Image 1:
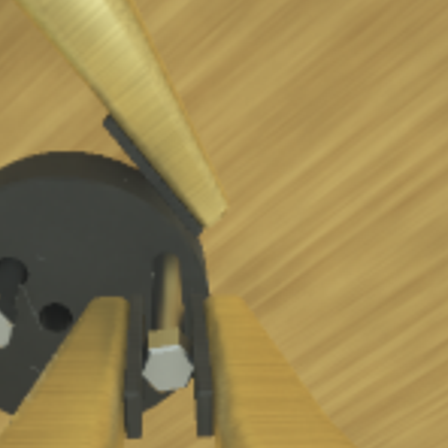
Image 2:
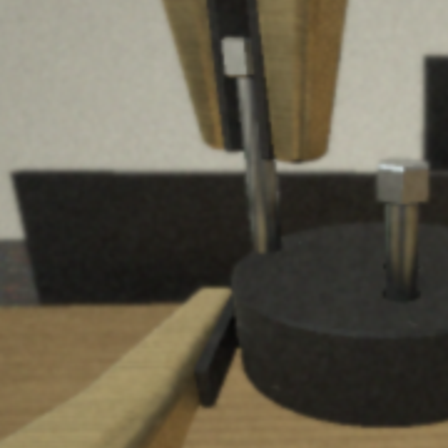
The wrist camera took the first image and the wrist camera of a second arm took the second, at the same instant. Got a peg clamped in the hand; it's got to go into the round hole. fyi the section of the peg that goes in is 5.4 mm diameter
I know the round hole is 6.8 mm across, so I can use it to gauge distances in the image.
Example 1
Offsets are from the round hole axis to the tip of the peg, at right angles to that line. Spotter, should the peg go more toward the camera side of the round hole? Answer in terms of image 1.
No
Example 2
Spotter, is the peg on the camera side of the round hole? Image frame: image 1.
Yes
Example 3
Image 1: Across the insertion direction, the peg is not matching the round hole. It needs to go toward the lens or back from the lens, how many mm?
Back from the lens, 16.2 mm.
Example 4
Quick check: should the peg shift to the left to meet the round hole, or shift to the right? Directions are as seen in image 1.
It should shift to the left.
